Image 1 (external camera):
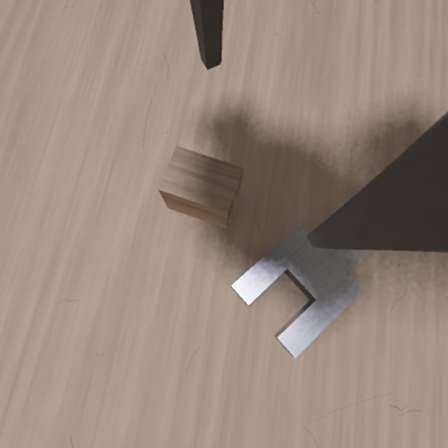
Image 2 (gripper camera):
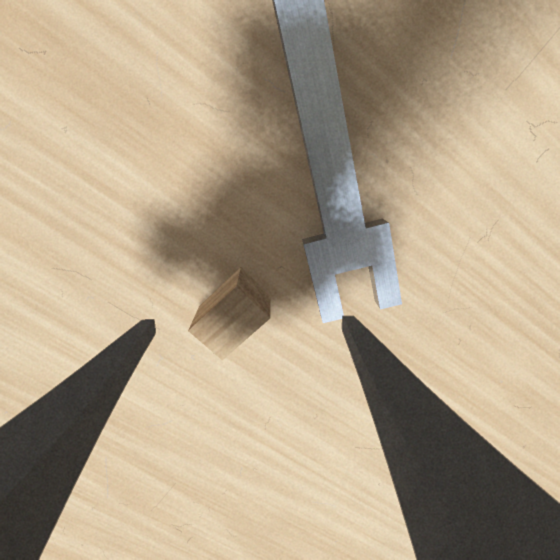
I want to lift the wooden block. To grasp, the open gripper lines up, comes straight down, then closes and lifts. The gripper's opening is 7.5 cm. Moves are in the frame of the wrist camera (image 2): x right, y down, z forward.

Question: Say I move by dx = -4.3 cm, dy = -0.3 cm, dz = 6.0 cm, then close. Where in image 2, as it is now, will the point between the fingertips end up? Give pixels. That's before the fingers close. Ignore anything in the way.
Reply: (181, 305)

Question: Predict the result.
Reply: A finger hits the wooden block on the way in.

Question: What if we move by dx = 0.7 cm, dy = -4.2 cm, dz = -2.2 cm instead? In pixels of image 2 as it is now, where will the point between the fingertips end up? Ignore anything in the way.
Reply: (263, 209)
